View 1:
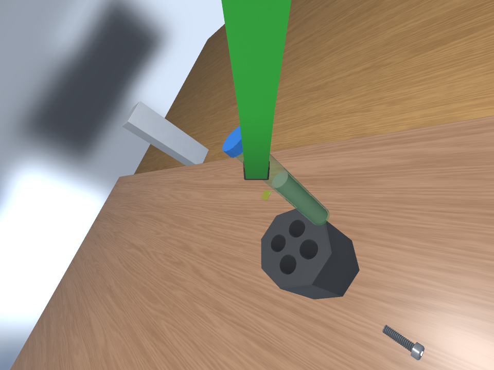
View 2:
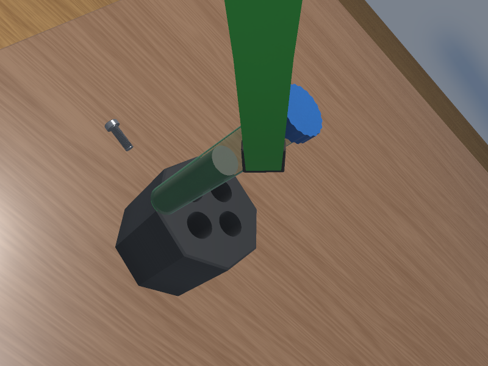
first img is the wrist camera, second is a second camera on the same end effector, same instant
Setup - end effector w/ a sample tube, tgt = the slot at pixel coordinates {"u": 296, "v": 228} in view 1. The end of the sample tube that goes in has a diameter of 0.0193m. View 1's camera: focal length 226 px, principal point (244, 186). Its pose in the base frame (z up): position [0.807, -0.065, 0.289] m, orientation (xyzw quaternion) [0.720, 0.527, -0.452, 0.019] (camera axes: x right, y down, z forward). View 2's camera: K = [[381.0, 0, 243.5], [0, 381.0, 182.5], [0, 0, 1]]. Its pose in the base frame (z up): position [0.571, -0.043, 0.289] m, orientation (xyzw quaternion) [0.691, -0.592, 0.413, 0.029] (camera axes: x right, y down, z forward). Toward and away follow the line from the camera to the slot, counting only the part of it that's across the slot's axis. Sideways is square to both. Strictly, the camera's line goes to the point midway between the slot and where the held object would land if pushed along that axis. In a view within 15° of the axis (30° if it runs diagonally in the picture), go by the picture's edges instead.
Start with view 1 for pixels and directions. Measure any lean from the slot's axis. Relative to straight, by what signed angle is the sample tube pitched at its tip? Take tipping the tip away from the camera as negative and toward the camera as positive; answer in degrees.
+6°

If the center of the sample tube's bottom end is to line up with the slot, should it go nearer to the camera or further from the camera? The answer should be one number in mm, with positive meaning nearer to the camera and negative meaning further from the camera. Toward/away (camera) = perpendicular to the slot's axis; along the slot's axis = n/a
-23.0

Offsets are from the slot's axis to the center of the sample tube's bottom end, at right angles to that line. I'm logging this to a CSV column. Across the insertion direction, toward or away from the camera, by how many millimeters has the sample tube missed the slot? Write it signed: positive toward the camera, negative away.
23.0

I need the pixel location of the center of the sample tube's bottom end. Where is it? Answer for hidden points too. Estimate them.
(320, 216)

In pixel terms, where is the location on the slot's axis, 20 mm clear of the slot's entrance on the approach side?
(286, 222)

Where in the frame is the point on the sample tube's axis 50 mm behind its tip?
(291, 190)

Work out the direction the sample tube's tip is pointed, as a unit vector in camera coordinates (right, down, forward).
[0.68, 0.53, 0.50]

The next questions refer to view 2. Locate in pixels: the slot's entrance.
(199, 225)

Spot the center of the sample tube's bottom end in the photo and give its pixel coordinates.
(164, 200)

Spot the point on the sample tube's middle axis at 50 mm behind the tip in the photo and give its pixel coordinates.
(207, 172)

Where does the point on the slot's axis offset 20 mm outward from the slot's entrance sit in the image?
(215, 213)

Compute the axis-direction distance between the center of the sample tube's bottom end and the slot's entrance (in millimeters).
10.3 mm

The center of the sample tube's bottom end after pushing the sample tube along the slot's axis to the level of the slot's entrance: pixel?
(156, 207)

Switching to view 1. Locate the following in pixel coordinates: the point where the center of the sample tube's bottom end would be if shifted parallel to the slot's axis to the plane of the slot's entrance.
(325, 220)

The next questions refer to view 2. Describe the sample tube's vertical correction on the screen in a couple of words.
Move it down

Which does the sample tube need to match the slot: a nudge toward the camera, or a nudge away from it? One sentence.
It needs a nudge away from the camera.

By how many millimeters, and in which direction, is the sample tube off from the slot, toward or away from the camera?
18.8 mm toward the camera
